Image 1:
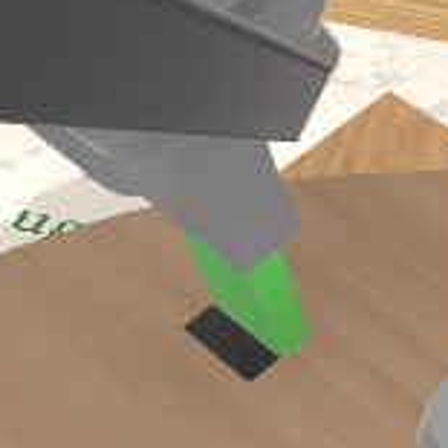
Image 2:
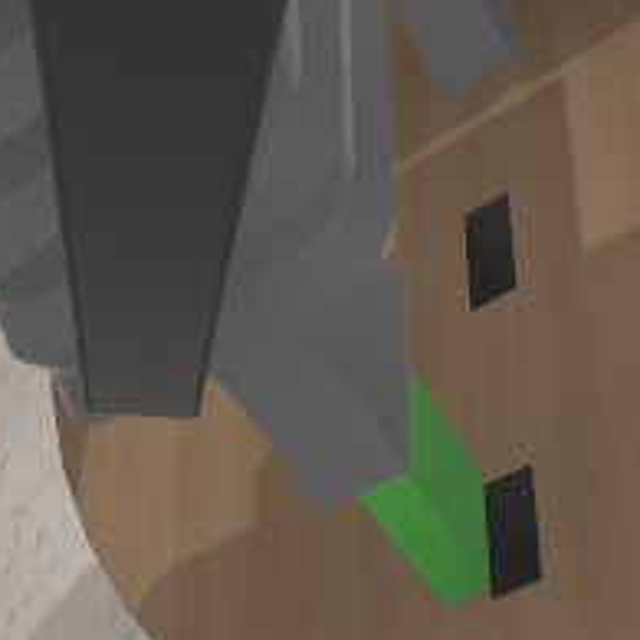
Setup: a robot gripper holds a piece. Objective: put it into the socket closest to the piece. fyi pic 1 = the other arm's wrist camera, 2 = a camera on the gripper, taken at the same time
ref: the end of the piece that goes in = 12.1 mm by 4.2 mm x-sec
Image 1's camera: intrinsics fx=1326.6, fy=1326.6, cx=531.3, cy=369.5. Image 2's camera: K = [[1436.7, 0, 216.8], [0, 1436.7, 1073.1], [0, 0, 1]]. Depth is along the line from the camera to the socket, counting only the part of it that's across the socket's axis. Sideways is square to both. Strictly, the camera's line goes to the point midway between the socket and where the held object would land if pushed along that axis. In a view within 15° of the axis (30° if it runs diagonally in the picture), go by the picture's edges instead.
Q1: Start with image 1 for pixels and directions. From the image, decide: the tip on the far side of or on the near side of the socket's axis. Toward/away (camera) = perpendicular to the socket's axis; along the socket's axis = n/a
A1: far side
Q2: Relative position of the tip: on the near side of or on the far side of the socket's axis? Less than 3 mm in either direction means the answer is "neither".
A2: neither
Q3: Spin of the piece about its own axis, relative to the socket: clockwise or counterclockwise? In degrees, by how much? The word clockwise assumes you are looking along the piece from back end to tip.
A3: 0°
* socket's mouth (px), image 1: [230, 342]
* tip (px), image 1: [262, 322]
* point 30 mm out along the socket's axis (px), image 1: [145, 148]
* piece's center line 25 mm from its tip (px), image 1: [199, 165]
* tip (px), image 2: [465, 542]
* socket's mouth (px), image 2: [511, 531]
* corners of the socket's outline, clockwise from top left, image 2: [483, 485], [532, 463], [542, 579], [491, 600]
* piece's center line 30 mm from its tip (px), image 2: [283, 290]
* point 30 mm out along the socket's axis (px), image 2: [334, 274]
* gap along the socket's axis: 0 mm
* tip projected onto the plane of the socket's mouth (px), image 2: [466, 543]
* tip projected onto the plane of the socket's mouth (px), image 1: [263, 323]
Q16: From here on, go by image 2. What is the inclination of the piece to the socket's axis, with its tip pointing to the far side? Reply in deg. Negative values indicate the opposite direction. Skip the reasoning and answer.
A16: 0
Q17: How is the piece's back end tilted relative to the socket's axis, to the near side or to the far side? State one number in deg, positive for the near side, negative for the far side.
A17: 0
